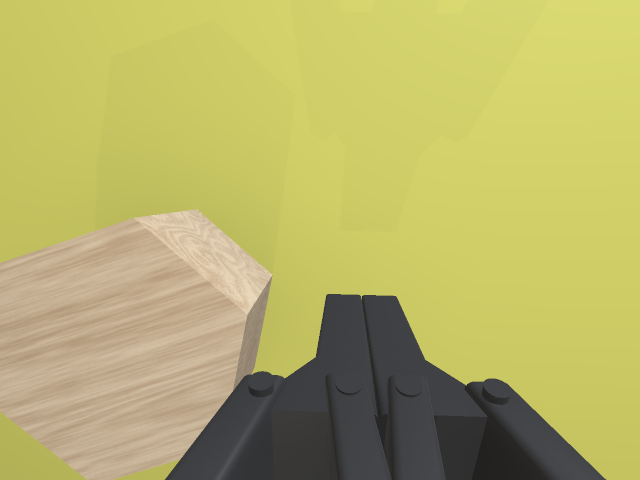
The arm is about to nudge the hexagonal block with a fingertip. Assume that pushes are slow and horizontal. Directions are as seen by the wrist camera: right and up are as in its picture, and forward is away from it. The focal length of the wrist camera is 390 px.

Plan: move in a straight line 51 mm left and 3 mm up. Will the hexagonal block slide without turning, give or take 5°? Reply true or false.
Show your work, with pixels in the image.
The push goes from (359, 326) to (168, 315).
In the image, it goes mostly left.
The center of mass is at (153, 326). Projected to the push's height, it's at (143, 333).
The push's line passes above the center of mass.
Pushing left, above the center of mass, turns it counterclockwise.
Answer: false

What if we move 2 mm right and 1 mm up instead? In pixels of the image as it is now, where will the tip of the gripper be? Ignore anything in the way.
(367, 321)

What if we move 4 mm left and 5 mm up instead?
(343, 308)
